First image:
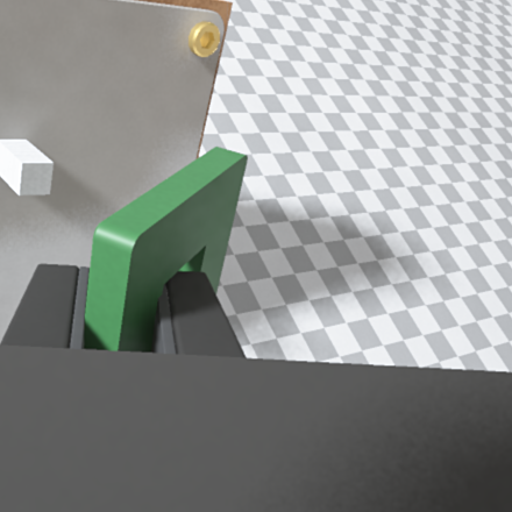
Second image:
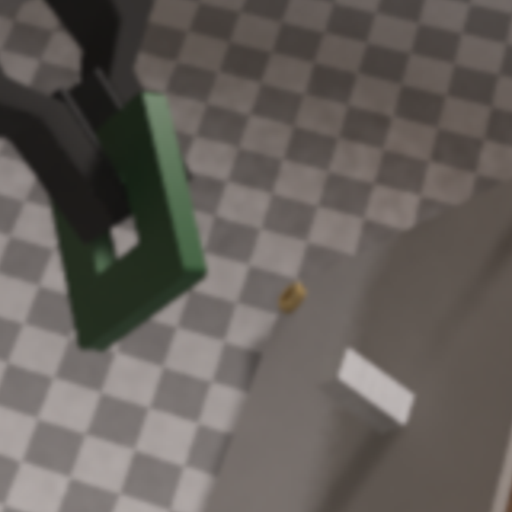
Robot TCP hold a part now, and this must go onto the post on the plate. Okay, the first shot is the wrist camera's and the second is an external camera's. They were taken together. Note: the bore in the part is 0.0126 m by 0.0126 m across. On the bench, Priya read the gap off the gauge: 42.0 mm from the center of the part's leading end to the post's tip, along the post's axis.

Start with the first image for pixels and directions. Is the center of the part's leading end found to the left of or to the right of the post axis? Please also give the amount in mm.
left, 1 mm
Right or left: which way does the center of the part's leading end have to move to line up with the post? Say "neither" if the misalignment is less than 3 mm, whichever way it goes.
neither
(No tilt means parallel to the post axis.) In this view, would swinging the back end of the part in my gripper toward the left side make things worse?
No
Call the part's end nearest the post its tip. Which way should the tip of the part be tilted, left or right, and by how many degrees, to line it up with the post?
Right, 33 degrees
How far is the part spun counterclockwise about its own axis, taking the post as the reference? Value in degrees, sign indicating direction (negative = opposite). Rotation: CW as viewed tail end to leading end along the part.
6
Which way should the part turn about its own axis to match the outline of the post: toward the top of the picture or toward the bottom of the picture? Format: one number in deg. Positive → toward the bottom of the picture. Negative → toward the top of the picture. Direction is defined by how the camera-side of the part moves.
-6
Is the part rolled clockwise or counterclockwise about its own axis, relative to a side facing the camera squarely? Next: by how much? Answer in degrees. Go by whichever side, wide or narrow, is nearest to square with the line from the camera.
counterclockwise, 34 deg
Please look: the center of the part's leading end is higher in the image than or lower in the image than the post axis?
lower
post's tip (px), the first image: [36, 179]
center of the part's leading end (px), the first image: [146, 292]
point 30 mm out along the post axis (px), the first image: [109, 248]
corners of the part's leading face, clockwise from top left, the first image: [92, 224], [217, 143], [179, 333], [69, 454]
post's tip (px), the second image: [331, 367]
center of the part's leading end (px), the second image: [133, 225]
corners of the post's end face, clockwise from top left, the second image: [325, 357], [348, 347], [338, 377], [315, 386]
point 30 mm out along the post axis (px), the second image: [192, 266]
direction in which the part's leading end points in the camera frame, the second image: [0.91, 0.09, 0.41]
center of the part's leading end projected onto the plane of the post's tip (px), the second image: [329, 366]
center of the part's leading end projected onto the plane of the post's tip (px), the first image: [33, 183]
